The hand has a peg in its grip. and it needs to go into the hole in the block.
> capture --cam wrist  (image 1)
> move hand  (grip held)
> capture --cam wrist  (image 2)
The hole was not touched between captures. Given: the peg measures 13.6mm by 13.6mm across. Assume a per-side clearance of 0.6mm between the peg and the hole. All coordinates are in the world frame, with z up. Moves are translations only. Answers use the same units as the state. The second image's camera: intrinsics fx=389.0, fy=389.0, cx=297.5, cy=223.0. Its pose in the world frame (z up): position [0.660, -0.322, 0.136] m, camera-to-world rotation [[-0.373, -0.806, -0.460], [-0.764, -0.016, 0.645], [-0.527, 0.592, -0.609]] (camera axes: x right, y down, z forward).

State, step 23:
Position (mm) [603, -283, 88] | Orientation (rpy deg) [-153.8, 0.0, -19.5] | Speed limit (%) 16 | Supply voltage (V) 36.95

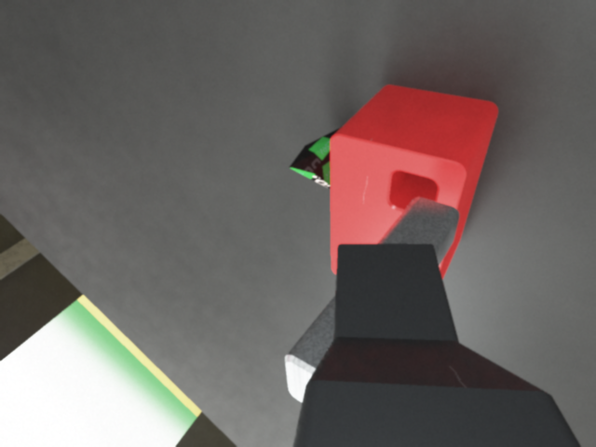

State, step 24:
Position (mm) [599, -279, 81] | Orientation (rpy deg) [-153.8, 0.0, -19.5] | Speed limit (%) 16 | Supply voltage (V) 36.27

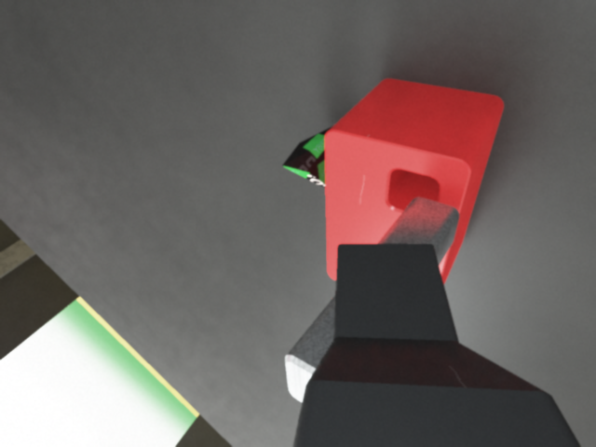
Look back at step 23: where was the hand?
[603, -283, 88]
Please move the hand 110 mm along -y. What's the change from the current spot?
[0, -110, 0]
